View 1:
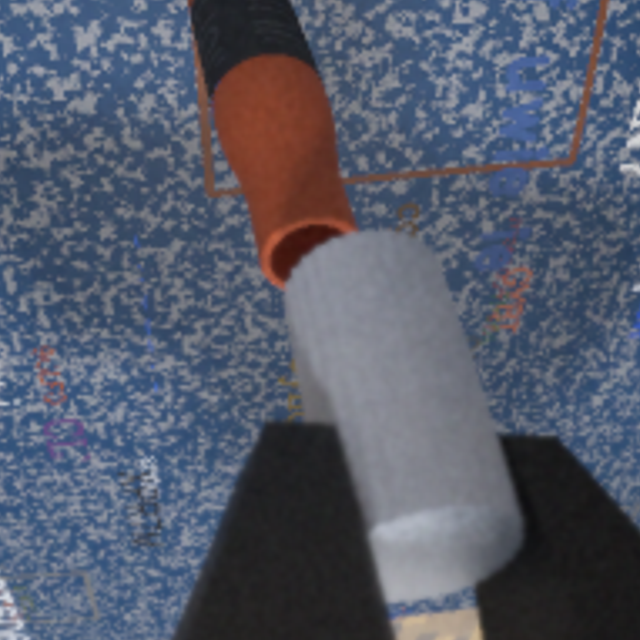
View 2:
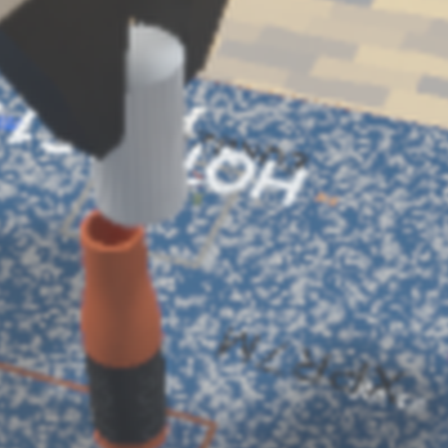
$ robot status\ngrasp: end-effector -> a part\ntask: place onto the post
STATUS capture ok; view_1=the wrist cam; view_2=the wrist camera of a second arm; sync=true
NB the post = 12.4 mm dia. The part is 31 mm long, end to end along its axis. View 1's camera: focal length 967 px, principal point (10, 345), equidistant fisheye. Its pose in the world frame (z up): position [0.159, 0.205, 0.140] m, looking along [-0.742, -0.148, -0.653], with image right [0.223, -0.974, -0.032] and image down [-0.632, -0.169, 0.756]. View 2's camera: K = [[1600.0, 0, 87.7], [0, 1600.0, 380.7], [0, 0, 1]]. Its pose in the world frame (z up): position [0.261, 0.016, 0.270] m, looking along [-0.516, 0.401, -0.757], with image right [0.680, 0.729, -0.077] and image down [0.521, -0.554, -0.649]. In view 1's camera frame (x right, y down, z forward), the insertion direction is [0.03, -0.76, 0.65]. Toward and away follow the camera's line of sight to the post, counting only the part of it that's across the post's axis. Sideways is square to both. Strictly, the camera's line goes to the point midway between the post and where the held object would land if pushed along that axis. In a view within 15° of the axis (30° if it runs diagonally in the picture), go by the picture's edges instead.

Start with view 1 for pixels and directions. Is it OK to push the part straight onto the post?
Not yet. Move the part 4.5 mm to the left and 6.7 mm further from the camera. Then guide it straight on.
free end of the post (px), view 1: (311, 256)
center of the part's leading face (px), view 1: (362, 289)
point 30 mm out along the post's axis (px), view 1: (362, 473)
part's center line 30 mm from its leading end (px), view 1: (426, 549)
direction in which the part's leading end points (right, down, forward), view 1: [0.04, -0.76, 0.65]
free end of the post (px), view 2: (112, 227)
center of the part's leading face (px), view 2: (141, 194)
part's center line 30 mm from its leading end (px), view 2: (132, 60)
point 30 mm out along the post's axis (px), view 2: (101, 103)
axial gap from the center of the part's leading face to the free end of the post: 13.0 mm
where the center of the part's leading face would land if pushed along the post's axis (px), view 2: (144, 246)
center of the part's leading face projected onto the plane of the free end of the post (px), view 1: (337, 205)
